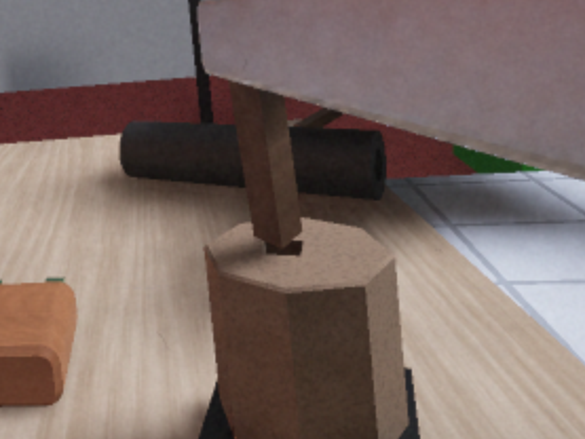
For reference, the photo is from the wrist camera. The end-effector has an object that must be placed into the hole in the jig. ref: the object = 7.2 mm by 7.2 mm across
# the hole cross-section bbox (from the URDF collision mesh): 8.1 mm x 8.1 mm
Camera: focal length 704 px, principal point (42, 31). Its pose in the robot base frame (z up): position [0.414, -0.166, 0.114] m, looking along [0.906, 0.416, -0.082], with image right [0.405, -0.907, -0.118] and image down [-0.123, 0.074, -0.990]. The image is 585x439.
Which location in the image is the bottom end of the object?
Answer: (278, 234)
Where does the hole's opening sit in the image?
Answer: (282, 247)
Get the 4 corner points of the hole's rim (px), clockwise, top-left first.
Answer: (264, 239), (303, 240), (300, 256), (260, 253)
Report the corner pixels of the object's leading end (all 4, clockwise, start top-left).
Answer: (254, 237), (274, 220), (302, 231), (282, 249)
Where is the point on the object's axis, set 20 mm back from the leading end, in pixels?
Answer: (266, 154)
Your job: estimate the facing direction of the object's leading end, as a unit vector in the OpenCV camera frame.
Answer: [0.23, 0.92, 0.33]
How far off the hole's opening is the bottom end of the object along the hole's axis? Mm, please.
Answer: 3 mm
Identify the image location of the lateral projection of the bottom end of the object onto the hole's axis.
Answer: (281, 234)
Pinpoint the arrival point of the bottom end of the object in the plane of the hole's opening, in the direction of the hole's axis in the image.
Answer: (279, 247)
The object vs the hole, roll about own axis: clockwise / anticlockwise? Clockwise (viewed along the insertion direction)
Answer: clockwise
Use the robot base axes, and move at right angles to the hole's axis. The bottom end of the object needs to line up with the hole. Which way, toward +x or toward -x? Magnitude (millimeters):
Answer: 0 mm
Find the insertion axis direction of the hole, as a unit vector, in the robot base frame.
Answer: [0.00, 0.00, -1.00]
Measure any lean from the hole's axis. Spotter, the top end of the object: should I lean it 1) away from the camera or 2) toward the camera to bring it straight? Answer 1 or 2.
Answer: 1
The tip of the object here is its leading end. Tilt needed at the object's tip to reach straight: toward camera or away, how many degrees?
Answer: Toward, 16°
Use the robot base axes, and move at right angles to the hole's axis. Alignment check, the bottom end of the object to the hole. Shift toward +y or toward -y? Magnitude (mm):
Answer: 1 mm -y
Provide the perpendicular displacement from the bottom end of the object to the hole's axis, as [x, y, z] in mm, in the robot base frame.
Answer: [0.0, -0.6, 0.0]
